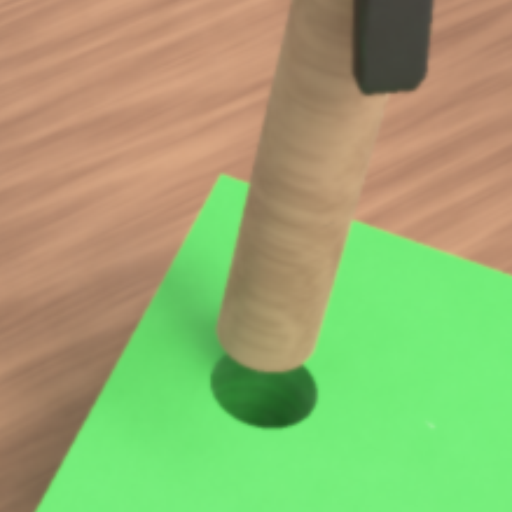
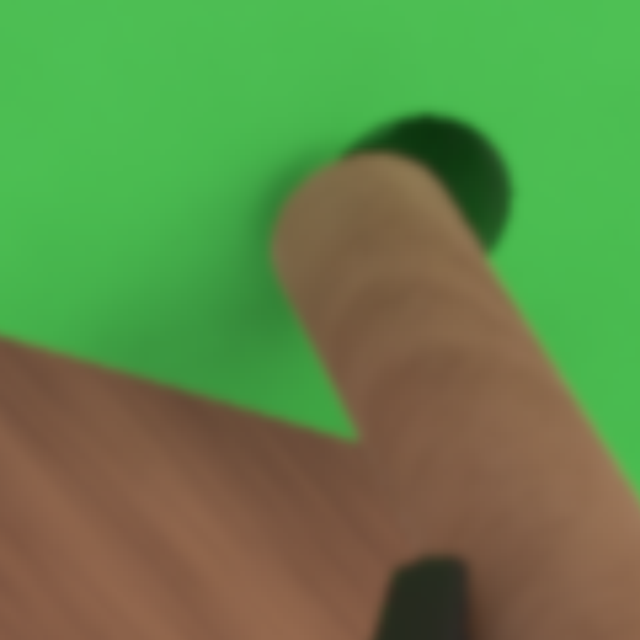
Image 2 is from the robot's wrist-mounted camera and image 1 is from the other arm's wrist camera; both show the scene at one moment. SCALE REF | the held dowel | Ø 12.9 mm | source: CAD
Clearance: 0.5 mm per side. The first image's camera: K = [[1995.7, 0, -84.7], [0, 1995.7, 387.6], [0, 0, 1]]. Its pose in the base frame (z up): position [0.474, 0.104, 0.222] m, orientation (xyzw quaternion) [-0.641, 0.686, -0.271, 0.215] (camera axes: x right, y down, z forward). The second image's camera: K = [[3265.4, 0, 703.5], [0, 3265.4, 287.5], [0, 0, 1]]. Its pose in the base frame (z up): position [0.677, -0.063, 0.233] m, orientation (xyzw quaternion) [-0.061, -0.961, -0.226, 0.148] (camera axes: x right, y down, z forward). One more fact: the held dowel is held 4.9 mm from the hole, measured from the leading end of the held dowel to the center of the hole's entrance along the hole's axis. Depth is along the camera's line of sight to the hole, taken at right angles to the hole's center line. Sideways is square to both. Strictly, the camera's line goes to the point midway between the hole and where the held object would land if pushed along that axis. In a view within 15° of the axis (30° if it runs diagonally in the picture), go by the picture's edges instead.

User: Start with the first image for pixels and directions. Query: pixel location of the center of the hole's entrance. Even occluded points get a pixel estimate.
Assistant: [264, 387]
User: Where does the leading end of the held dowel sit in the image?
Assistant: [266, 333]
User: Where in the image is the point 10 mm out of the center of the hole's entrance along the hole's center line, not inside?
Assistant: [278, 335]
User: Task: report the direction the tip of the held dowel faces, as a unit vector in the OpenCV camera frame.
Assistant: [-0.04, 0.64, 0.77]
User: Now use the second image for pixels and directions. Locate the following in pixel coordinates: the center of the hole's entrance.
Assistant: [417, 205]
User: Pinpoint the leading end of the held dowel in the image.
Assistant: [364, 240]
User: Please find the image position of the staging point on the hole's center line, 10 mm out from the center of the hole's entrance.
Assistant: [452, 263]
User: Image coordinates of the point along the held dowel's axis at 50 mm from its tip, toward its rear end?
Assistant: [576, 614]
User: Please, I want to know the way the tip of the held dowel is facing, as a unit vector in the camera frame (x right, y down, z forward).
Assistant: [-0.32, -0.43, 0.84]
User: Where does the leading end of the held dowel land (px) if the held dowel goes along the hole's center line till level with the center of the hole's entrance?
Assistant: [349, 212]
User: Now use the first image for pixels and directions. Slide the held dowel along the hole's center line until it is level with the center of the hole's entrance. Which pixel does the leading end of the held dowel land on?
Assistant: [259, 358]
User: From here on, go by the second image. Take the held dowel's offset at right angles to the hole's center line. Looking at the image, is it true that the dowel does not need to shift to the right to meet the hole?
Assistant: No
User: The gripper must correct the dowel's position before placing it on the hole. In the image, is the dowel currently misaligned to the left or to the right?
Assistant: To the left
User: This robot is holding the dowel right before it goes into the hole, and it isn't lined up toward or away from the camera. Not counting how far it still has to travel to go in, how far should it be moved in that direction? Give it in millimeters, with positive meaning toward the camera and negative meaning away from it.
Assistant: -2.2 mm
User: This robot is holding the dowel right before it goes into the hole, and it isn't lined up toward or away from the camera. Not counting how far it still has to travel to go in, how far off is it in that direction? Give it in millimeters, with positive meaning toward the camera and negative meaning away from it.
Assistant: +2.2 mm
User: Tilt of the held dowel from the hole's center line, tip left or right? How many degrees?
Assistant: 0°
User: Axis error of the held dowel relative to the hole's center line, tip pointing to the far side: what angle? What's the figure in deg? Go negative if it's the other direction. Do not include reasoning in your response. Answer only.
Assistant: -1
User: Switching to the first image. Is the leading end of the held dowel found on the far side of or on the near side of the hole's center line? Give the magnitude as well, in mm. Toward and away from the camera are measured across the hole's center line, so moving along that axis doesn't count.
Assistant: far side, 4.7 mm
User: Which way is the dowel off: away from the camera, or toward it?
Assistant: away
